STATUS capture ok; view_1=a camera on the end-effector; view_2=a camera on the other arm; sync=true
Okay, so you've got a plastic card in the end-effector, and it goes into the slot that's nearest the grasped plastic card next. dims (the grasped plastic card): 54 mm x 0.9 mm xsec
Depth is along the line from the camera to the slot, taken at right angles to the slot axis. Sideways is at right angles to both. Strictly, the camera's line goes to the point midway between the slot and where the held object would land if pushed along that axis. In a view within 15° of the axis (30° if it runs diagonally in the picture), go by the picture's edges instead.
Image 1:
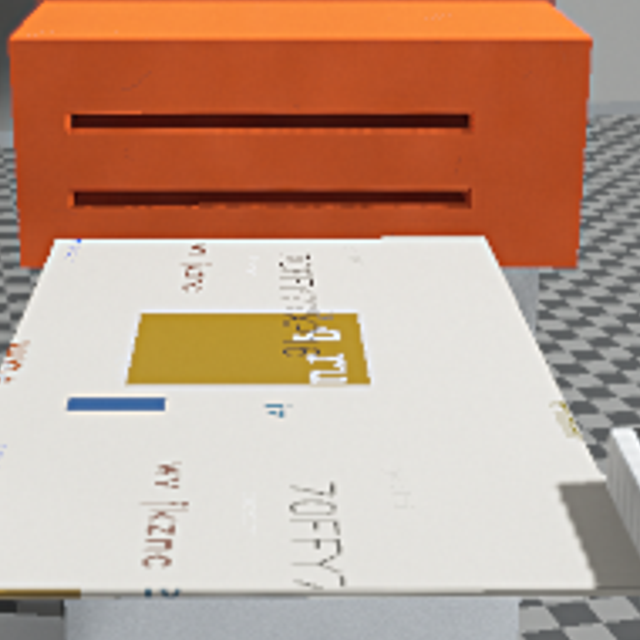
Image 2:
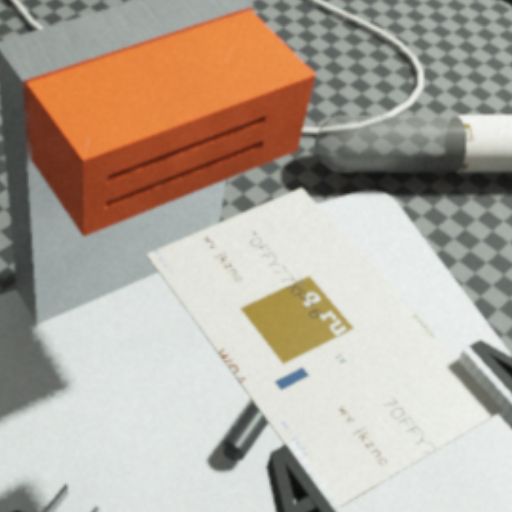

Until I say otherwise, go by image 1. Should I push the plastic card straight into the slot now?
Yes. It's lined up and straight, so guide it straight in.
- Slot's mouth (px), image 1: [270, 198]
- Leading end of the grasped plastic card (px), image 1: [271, 241]
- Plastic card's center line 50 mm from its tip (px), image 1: [275, 397]
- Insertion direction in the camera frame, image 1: [0.00, -0.31, 0.95]
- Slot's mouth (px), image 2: [187, 173]
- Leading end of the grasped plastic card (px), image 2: [226, 220]
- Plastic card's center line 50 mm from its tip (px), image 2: [331, 348]
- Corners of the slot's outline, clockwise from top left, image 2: [108, 202], [261, 142], [260, 146], [108, 206]
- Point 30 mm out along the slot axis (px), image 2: [242, 241]
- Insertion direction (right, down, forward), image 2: [-0.51, -0.66, 0.55]
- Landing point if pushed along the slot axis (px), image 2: [187, 172]
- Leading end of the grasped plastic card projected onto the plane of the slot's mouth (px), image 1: [270, 195]
